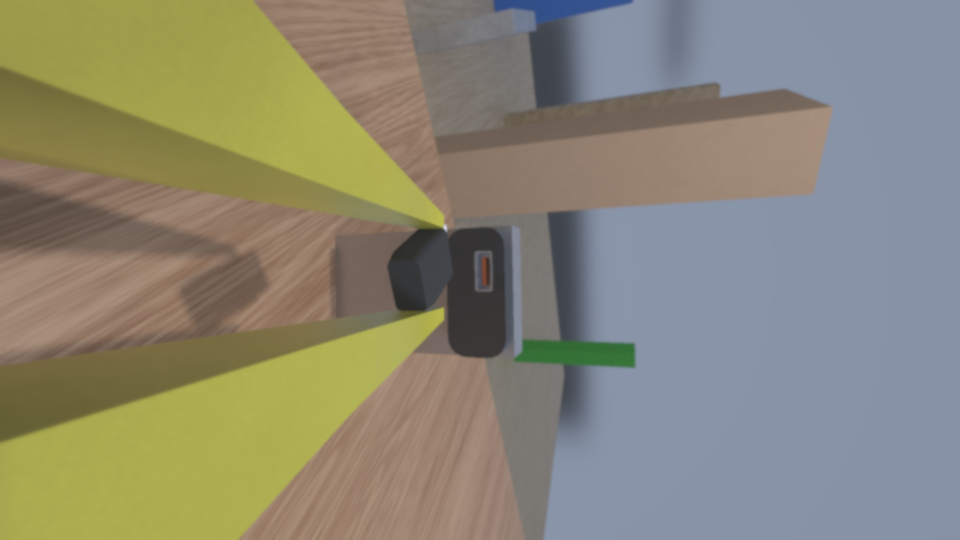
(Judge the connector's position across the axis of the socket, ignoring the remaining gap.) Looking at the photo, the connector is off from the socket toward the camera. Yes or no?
No

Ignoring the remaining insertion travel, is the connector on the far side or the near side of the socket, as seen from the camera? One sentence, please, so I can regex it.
It is on the far side.

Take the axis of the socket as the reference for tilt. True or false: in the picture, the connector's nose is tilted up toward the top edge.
True

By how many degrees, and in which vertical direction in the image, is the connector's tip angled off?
23° up

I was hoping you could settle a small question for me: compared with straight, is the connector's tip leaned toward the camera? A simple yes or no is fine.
No

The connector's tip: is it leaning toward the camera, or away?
away

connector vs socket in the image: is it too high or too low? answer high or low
high

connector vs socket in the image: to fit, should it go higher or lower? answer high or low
low

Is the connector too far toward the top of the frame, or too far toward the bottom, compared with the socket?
Too far toward the top
